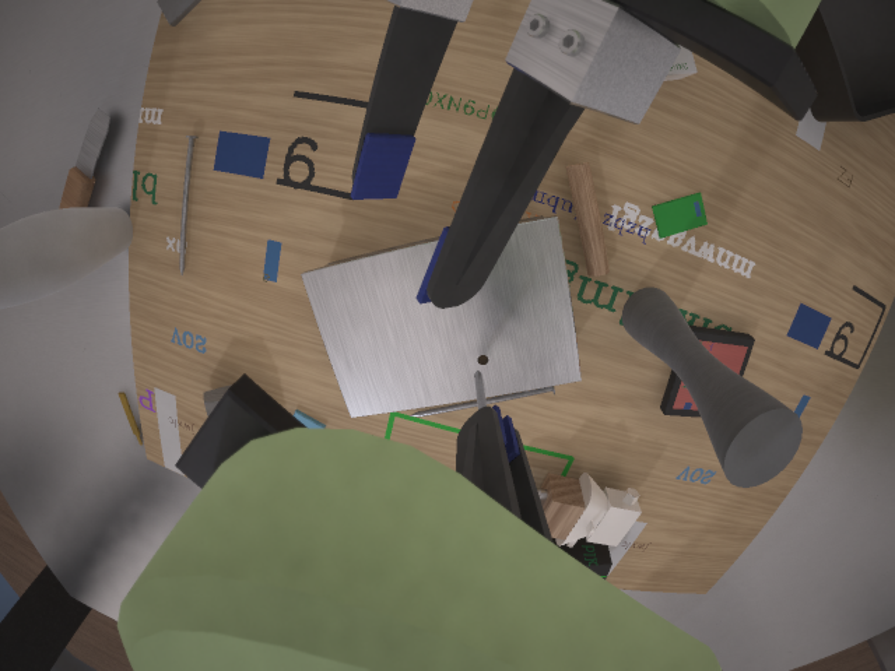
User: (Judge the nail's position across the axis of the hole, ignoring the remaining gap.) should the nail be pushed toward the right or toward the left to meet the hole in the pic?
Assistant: toward the right
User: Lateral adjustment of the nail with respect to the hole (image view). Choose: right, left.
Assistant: Right
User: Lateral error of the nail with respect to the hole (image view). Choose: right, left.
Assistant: Left
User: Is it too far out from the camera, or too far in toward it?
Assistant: Too far out from the camera, 2 mm.
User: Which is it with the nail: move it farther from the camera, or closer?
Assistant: Move it closer to the camera, 2 mm.
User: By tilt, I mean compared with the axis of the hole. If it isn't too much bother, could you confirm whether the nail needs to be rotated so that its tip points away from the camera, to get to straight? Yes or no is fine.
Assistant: No
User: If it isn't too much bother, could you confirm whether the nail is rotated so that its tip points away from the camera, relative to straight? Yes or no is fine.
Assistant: Yes
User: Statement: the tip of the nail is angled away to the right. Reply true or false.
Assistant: false
